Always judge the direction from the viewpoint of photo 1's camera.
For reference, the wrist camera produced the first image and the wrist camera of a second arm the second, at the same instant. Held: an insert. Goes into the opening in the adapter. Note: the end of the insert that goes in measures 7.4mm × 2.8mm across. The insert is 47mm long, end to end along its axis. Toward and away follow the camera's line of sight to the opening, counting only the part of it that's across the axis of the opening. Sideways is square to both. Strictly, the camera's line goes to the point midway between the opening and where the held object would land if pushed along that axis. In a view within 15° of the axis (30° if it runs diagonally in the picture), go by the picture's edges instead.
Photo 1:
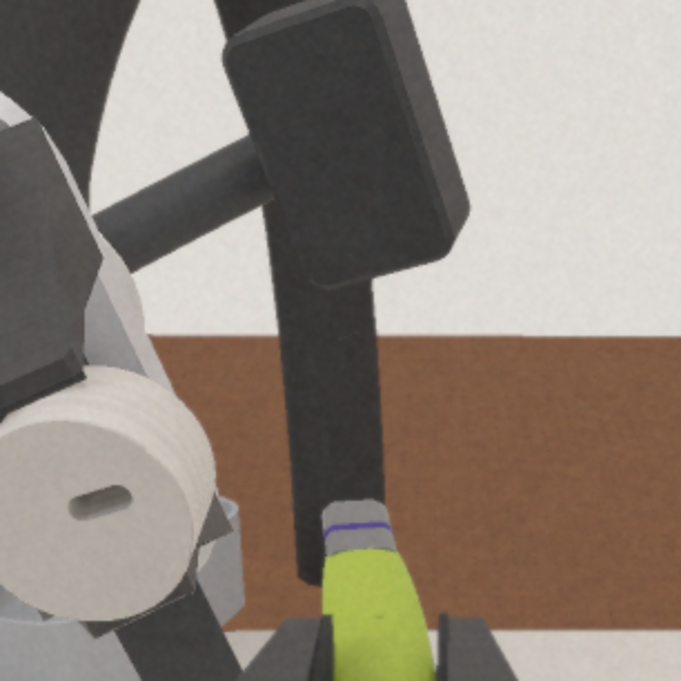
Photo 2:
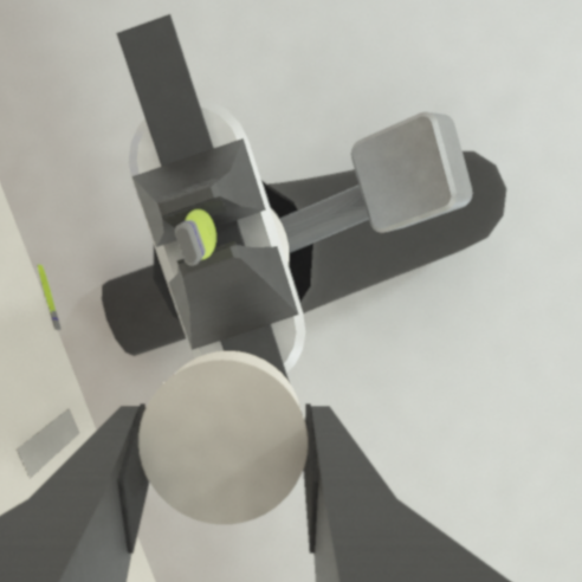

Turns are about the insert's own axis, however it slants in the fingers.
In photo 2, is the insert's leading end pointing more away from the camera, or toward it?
Toward
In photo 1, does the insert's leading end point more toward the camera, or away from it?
Away
